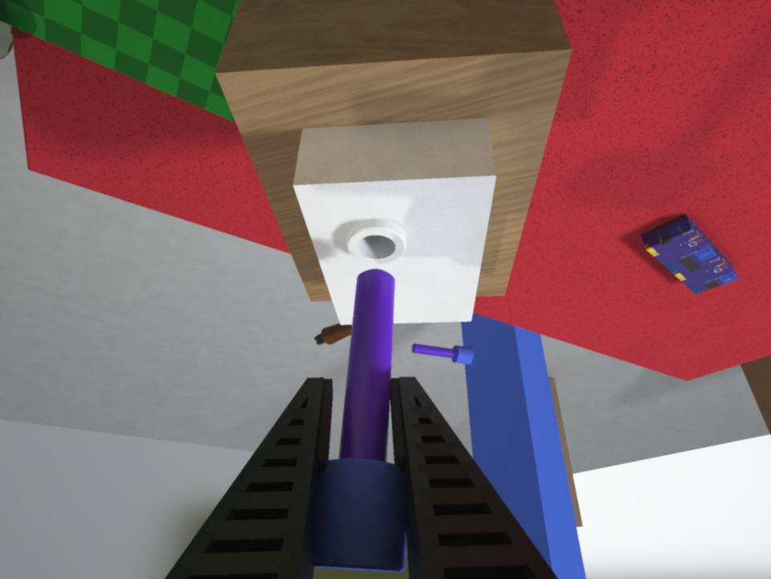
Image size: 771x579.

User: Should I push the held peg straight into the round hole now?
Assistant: No. Tilt the held peg's tail end 2° to the right, pivoting on its tip. Move the held peg 3.7 mm nearer to the camera. Then slide it straight in.
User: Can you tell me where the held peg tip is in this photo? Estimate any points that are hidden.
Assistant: [376, 277]
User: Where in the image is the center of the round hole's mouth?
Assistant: [376, 247]
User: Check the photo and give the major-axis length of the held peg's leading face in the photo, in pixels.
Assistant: 30 px
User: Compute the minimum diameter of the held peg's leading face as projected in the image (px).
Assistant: 17 px
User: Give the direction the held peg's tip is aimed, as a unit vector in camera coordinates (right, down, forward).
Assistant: [0.05, -0.84, 0.53]
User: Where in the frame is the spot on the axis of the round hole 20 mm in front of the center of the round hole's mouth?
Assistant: [374, 309]
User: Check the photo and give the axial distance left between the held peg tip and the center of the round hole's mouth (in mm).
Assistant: 7.6 mm
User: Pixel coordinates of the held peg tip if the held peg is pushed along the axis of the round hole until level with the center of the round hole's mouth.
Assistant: [376, 255]
